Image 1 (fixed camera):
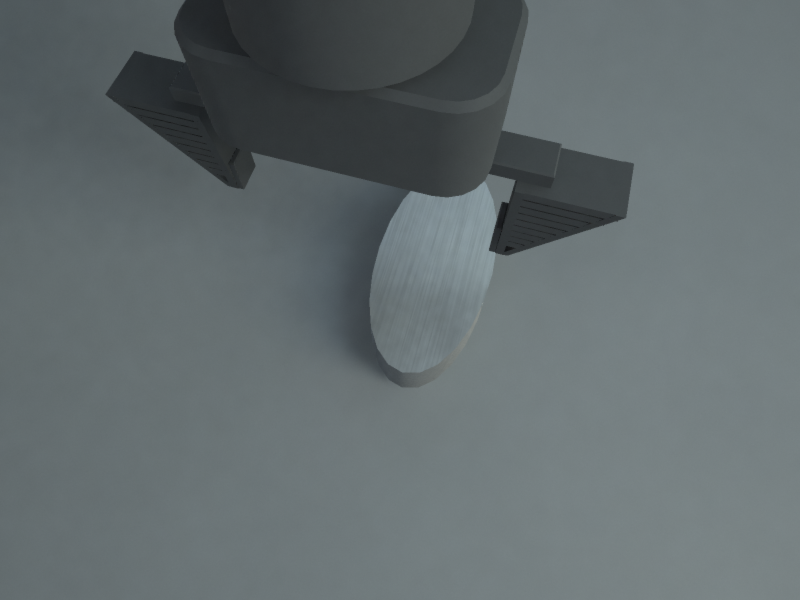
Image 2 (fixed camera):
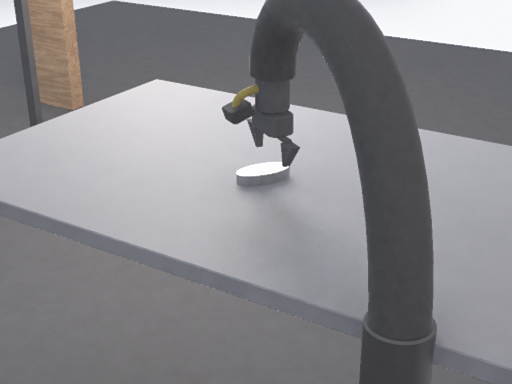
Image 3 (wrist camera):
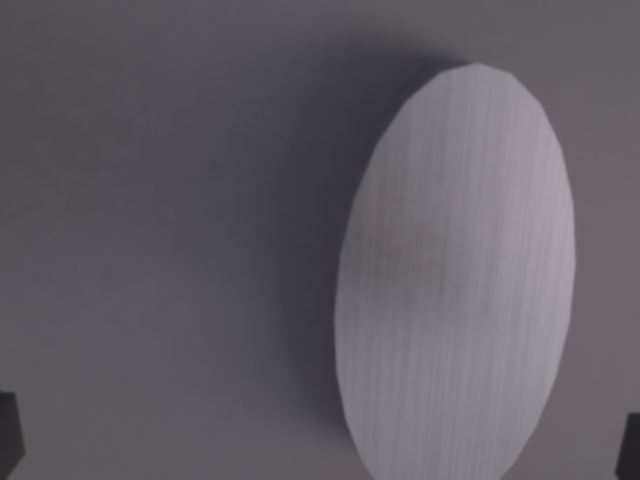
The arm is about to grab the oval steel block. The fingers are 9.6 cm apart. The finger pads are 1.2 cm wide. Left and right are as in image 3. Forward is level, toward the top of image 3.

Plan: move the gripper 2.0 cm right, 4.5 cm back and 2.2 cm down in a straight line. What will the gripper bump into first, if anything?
Nothing
